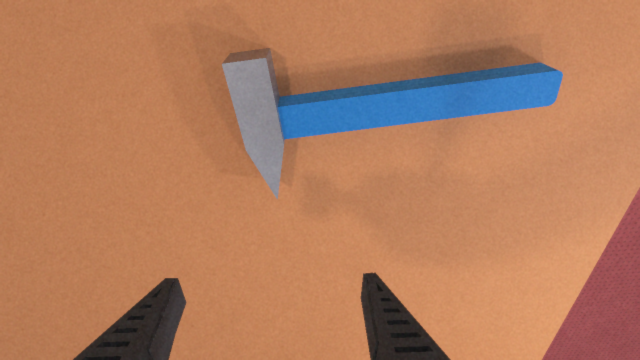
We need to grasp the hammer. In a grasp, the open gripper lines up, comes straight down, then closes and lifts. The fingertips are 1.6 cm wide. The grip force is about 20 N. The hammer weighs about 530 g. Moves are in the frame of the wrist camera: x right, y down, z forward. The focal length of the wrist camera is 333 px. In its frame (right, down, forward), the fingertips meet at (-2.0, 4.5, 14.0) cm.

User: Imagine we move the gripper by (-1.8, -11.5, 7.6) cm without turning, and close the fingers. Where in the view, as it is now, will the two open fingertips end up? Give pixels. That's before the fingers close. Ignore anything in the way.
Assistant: (203, 73) and (319, 72)

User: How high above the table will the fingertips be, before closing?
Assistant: 1.5 cm

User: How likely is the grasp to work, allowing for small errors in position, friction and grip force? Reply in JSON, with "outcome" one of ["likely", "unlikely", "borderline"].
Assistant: {"outcome": "likely"}
